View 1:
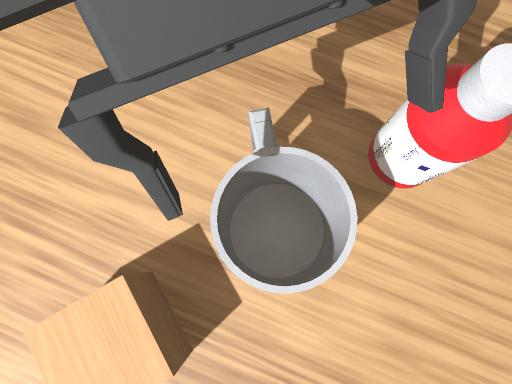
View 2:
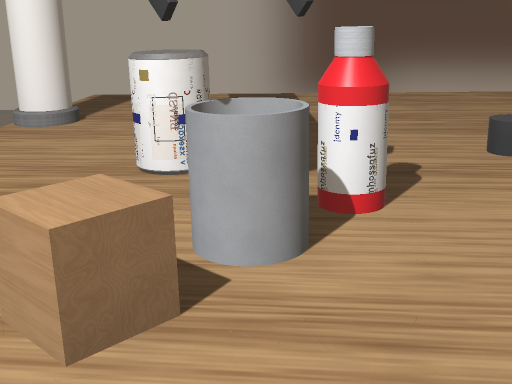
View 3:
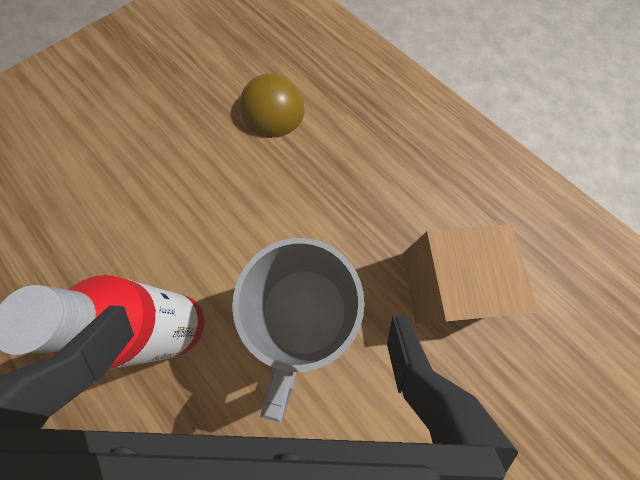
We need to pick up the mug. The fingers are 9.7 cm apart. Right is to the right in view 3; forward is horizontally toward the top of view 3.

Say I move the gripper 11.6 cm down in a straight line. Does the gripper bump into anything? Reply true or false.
true
